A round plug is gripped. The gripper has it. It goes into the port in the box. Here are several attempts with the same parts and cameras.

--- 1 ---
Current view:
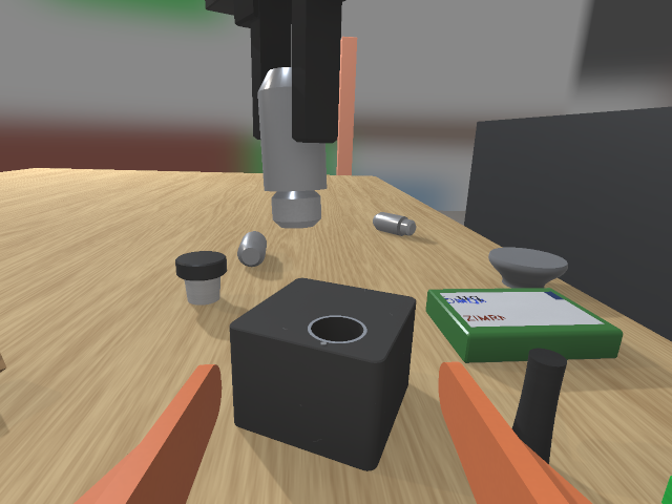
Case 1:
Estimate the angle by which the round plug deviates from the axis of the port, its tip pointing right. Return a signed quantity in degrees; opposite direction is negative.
3
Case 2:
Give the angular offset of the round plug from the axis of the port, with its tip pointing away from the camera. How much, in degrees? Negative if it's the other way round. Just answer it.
-4
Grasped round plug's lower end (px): [297, 225]
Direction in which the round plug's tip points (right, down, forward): [0.03, 0.98, 0.21]

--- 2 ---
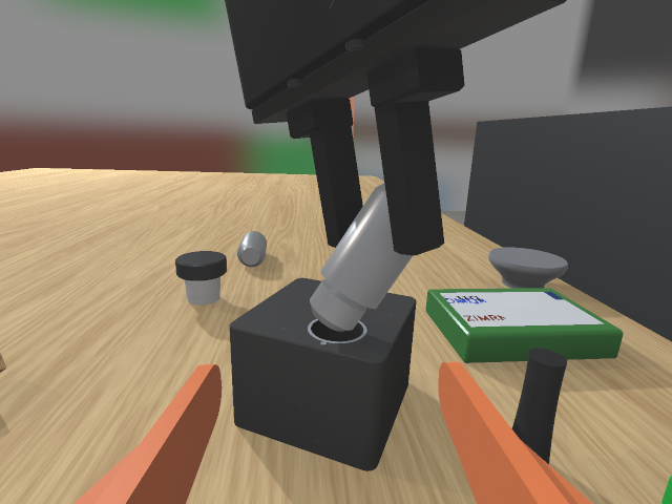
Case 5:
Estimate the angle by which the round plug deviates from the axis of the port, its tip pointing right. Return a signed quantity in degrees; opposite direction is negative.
-31
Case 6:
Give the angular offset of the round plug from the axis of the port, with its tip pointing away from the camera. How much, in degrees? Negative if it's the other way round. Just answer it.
-5
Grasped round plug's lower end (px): [327, 319]
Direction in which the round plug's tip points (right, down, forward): [-0.54, 0.82, 0.17]

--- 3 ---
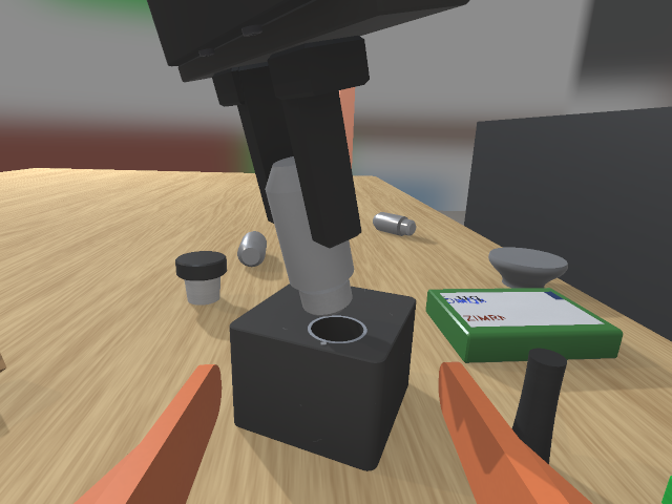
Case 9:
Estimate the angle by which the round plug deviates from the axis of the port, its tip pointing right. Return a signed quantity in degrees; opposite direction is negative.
12
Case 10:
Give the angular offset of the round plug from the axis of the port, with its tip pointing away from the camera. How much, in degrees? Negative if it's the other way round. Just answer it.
8
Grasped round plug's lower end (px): [328, 306]
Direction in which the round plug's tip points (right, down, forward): [0.18, 0.89, 0.41]

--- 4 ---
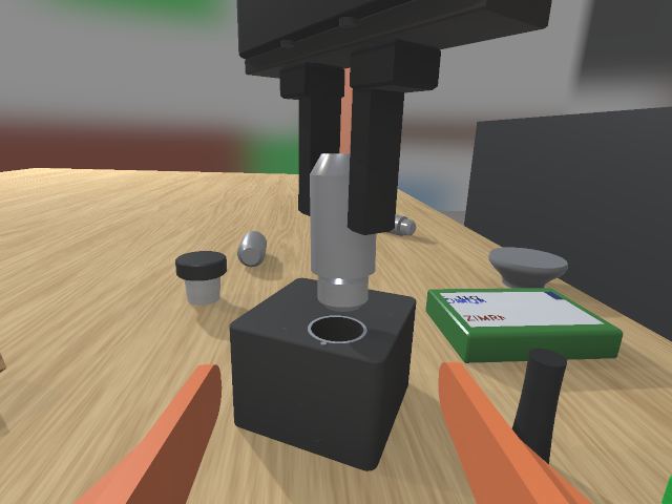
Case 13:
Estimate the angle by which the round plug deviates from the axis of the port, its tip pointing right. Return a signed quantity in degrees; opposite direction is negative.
2
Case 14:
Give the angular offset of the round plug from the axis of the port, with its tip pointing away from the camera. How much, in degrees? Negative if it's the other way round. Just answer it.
-3
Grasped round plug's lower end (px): [342, 305]
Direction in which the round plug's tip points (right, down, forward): [0.00, 0.97, 0.23]

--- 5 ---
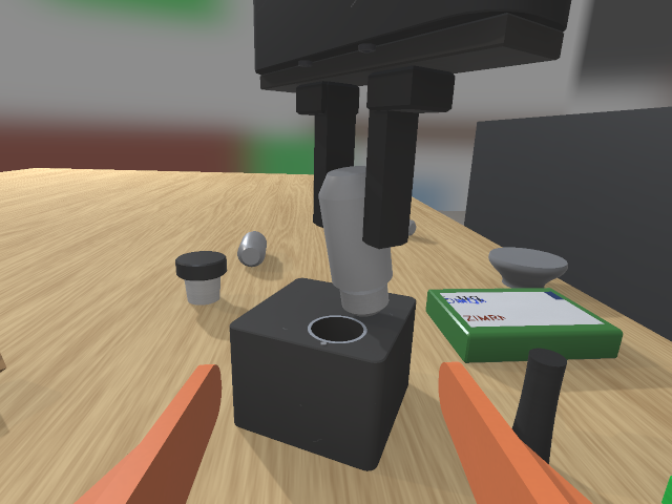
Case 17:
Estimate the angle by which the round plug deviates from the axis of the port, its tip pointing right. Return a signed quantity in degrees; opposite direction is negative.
9
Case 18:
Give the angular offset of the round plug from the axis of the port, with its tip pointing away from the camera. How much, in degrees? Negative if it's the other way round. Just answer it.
7
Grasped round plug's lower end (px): [365, 307]
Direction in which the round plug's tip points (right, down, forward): [0.14, 0.91, 0.38]

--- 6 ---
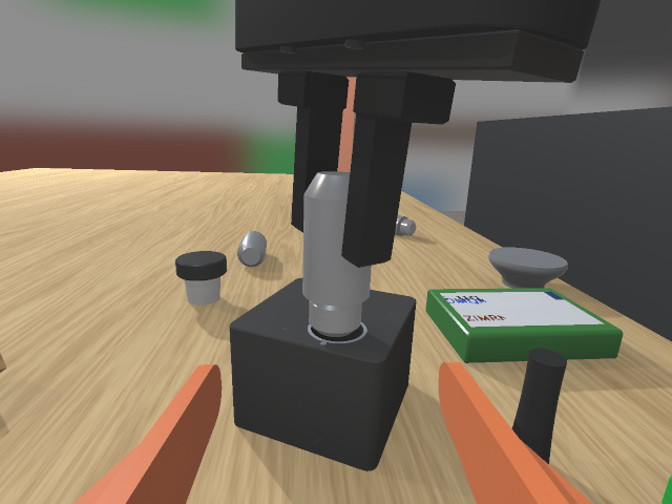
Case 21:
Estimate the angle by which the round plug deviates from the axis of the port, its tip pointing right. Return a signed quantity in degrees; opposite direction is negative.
0
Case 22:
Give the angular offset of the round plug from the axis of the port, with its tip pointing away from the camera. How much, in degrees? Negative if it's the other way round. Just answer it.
0
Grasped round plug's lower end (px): [334, 328]
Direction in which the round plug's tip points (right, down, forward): [-0.04, 0.96, 0.28]

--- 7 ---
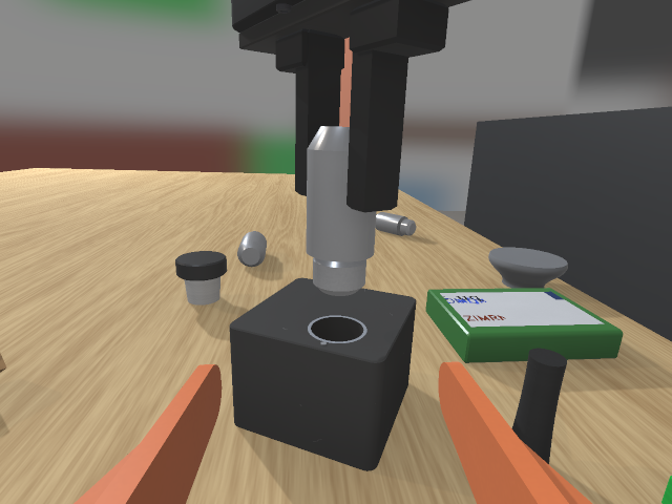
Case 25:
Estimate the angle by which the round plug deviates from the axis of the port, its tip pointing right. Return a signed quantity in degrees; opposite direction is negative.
0
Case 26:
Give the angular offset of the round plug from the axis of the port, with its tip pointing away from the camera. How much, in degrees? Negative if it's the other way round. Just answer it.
0
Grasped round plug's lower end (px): [338, 288]
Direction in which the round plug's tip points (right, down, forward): [-0.03, 0.96, 0.28]
